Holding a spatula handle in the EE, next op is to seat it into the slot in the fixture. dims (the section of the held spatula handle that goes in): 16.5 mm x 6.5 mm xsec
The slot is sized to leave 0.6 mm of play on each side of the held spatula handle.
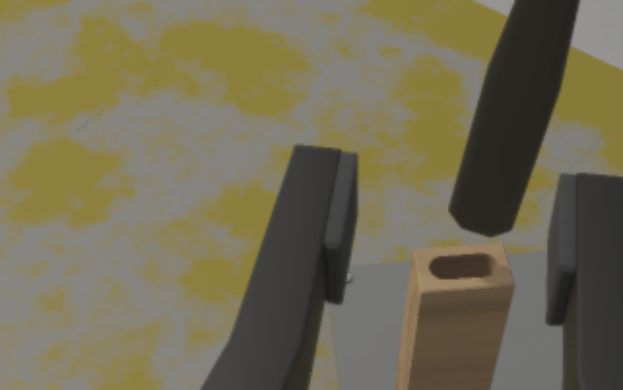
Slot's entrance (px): (463, 266)
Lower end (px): (477, 227)
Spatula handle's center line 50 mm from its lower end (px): (526, 69)
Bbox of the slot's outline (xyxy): [429, 253, 497, 279]
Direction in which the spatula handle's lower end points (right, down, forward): [-0.20, 0.70, 0.69]
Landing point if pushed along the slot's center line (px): (470, 267)
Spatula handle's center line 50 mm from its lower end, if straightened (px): (506, 74)

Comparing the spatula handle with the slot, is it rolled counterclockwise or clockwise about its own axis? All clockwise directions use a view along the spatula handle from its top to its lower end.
Clockwise

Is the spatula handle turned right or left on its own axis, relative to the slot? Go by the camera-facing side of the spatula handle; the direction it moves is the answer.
Left

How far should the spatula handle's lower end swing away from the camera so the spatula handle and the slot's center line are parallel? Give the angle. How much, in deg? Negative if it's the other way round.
4
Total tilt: 6°
